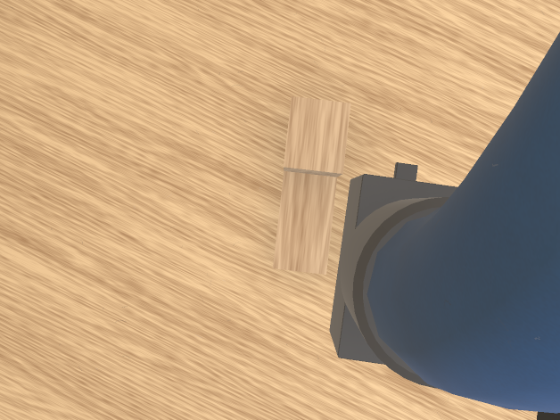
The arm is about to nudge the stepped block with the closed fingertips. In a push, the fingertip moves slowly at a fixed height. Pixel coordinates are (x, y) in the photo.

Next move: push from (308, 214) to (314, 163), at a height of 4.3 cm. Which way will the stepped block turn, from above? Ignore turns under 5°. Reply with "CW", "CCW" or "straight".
straight

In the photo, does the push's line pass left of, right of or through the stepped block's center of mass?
Through it

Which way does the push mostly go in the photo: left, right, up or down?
up
